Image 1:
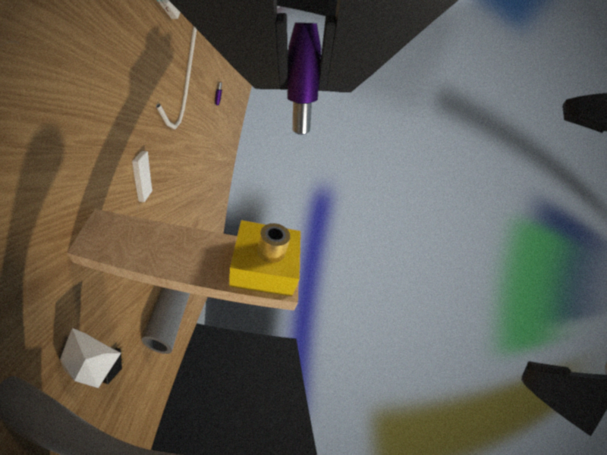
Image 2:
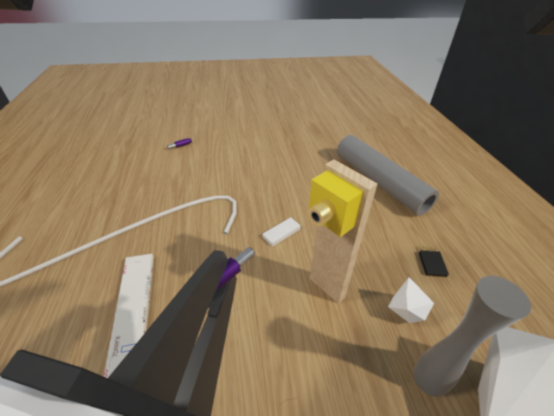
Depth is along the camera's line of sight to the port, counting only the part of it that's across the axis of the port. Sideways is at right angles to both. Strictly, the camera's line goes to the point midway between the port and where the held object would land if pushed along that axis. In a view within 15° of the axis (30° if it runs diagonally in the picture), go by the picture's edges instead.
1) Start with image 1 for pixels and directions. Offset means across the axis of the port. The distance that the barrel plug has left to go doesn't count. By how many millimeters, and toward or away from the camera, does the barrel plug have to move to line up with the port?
4.3 mm toward the camera.

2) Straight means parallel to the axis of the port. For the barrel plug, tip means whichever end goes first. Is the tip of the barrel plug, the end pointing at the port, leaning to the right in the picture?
Yes
